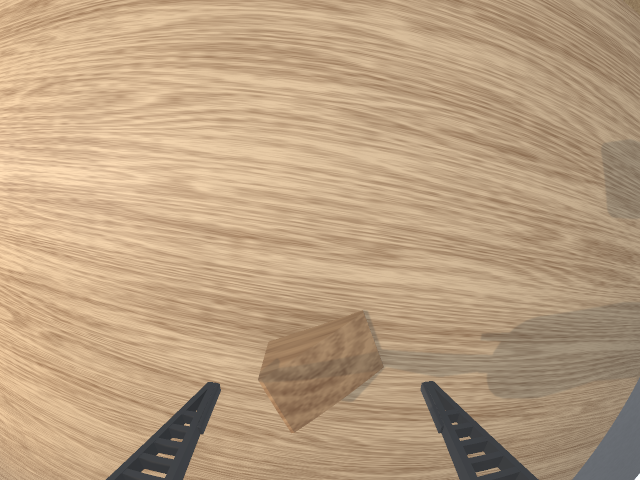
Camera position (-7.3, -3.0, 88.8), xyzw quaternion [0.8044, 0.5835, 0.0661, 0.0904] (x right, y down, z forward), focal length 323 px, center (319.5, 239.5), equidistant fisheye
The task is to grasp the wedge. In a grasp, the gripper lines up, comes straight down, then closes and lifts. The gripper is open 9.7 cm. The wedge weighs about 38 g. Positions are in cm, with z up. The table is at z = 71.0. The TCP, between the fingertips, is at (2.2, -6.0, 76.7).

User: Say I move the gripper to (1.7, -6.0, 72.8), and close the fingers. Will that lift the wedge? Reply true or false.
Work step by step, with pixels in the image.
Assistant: Open fingertips: (235, 339) and (402, 338)
Their height above the table: 1.8 cm
Way in: clear.
The fingers overlap it by 0.7 cm from their tips.
They meet a corner or a slope.
That's too steep for friction to hold.
Answer: false
